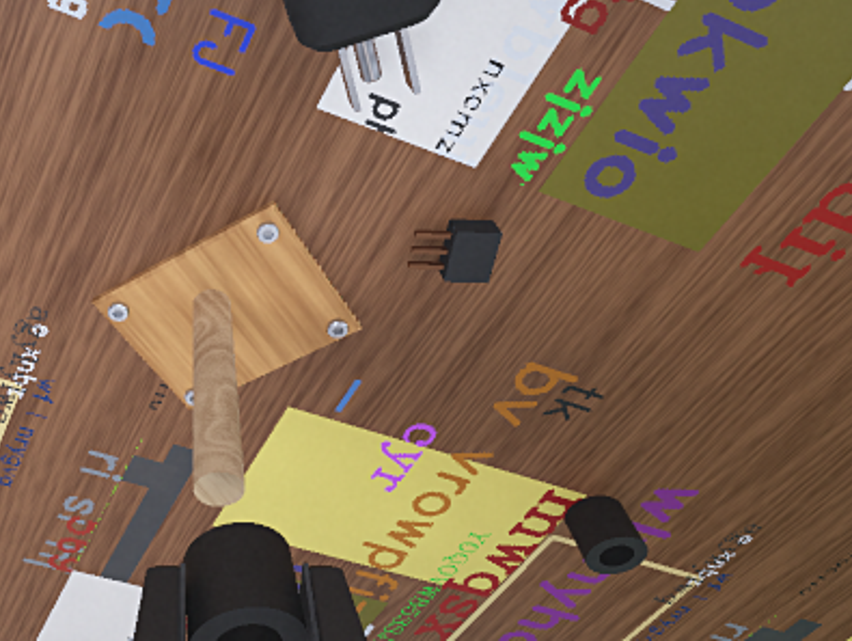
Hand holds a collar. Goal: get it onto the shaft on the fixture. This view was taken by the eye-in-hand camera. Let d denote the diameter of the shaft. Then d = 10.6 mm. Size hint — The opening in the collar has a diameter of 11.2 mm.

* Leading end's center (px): [236, 557]
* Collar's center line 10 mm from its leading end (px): [244, 615]
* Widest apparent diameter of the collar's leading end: 108 px
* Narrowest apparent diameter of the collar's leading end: 70 px
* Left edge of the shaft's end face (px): [193, 490]
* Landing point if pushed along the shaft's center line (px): [232, 478]
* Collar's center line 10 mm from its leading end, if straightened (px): [240, 616]

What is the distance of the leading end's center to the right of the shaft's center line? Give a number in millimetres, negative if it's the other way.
3

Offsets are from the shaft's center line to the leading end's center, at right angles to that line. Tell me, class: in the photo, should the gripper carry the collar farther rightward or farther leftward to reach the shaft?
It should carry it farther leftward.

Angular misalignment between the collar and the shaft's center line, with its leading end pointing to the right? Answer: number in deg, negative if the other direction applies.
-4

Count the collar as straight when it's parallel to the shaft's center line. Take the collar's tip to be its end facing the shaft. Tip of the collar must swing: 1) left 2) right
2

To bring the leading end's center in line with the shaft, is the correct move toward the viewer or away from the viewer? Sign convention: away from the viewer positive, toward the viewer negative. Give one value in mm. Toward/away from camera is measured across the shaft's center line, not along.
3

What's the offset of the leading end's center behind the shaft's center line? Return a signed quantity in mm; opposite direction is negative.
-3
